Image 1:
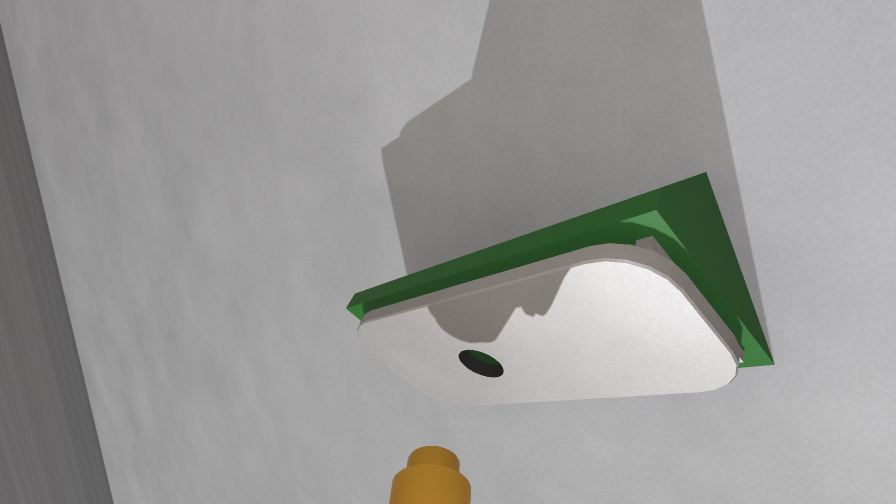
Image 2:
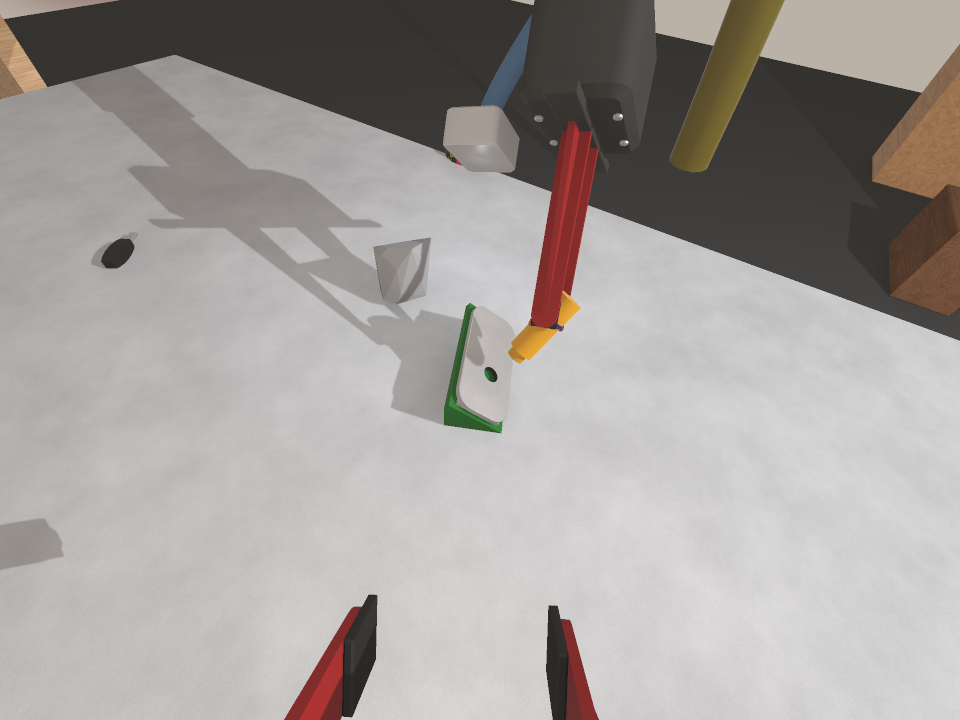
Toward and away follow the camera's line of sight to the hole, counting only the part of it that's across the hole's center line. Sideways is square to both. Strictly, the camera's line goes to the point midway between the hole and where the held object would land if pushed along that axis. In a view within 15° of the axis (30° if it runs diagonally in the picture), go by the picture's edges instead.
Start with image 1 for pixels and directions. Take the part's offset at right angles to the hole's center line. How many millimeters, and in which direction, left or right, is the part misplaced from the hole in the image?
1.6 mm, left
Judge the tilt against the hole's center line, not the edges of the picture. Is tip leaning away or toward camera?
away
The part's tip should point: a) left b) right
b
